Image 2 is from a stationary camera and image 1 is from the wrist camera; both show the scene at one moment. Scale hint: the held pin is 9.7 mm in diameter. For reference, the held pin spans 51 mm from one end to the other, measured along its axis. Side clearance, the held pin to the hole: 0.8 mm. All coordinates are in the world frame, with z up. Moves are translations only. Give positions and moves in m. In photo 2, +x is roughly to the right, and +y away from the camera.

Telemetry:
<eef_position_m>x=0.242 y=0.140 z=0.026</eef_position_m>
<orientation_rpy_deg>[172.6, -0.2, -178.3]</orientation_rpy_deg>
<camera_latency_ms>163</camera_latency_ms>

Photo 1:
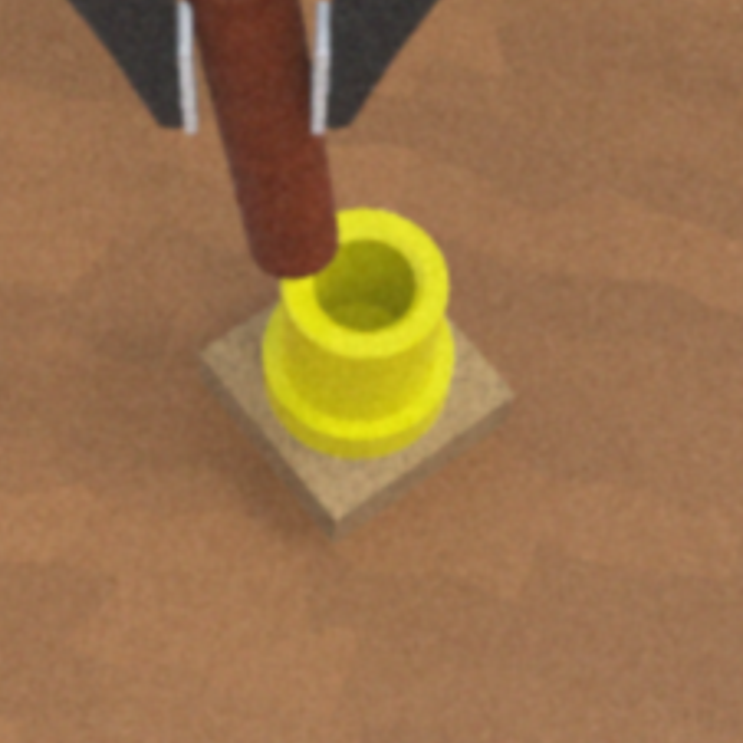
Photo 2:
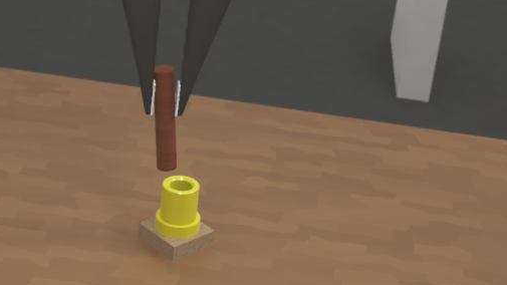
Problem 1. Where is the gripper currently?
x=0.242 y=0.140 z=0.026

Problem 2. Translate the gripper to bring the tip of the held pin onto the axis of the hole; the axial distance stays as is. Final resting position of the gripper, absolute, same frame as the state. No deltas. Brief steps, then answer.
Now at x=0.242 y=0.140 z=0.026
Move by x=0.008 y=0.000 z=0.000
x: 0.242 + 0.008 = 0.250
y: 0.140 + 0.000 = 0.140
z: 0.026 + 0.000 = 0.026
Answer: x=0.250 y=0.140 z=0.026

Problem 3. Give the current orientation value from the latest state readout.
[172.6, -0.2, -178.3]
